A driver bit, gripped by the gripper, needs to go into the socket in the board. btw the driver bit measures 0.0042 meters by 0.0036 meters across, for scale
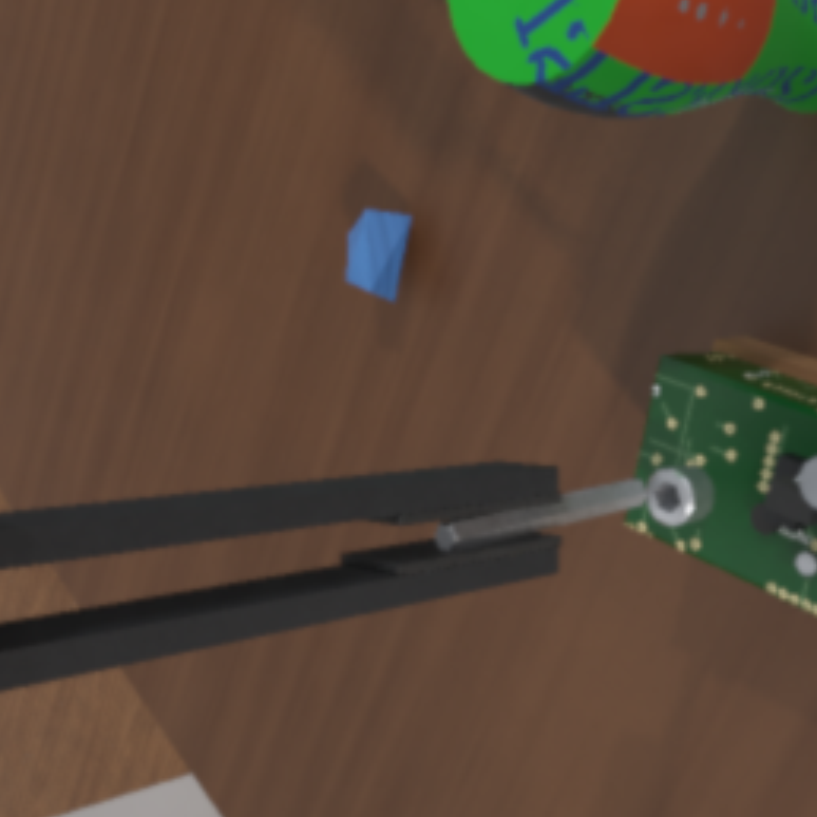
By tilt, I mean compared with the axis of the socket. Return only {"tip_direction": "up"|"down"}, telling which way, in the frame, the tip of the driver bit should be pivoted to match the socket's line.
{"tip_direction": "down"}
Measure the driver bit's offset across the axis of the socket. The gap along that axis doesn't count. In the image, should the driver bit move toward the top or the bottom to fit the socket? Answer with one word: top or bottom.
bottom
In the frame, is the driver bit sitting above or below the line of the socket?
Above
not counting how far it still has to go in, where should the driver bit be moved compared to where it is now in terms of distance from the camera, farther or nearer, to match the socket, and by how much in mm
nearer, 4 mm
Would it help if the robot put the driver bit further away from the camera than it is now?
No
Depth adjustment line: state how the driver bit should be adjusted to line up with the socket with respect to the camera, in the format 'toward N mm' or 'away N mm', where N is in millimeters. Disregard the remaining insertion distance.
toward 4 mm
